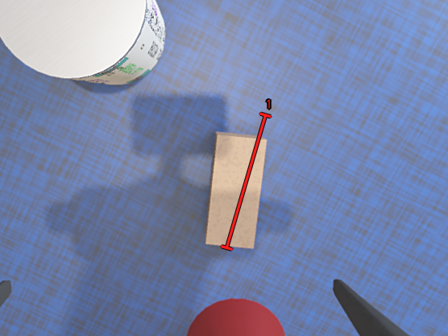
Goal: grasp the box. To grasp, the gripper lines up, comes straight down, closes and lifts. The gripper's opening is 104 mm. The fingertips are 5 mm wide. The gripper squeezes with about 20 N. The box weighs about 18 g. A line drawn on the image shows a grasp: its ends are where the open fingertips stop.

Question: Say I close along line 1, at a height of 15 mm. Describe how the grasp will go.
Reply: It's held firmly, and lifts cleanly.
